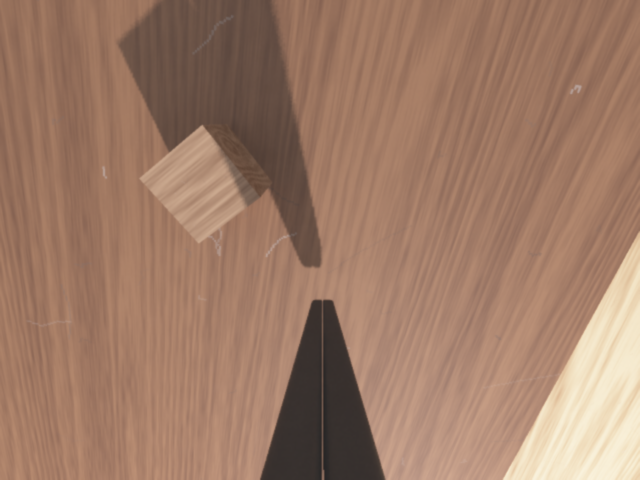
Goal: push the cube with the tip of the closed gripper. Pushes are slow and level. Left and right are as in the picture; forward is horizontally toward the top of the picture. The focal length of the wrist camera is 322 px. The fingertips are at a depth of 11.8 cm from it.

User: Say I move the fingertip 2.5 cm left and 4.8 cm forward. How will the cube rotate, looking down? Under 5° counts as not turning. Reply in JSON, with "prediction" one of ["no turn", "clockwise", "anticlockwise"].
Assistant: {"prediction": "anticlockwise"}

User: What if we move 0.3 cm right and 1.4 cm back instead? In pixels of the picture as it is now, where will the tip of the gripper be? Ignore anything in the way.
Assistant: [330, 338]

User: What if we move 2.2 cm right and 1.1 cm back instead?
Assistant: [379, 332]
